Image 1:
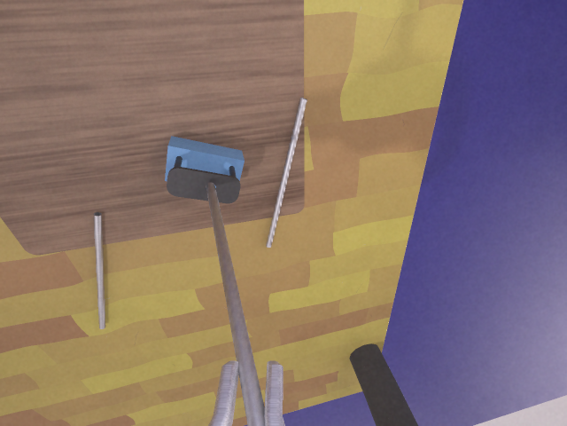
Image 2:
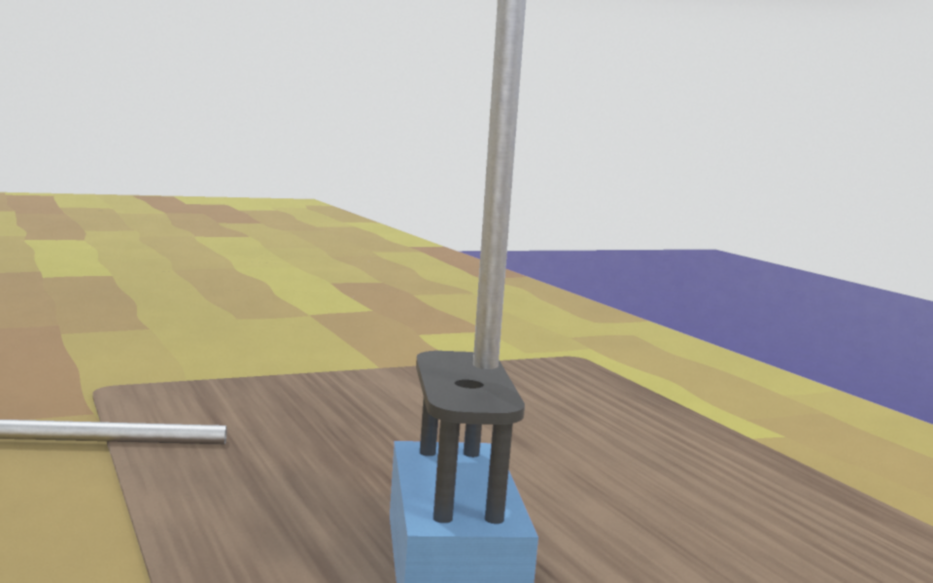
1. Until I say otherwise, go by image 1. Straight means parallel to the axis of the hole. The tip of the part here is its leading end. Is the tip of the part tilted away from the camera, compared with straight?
No
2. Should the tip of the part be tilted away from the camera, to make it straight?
Yes
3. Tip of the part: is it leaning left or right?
Left.
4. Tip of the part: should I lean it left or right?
Right.
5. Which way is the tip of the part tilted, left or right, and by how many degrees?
Left, 5 degrees
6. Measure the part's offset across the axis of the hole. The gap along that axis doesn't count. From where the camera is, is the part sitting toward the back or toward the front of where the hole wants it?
front
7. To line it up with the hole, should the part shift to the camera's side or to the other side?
the other side
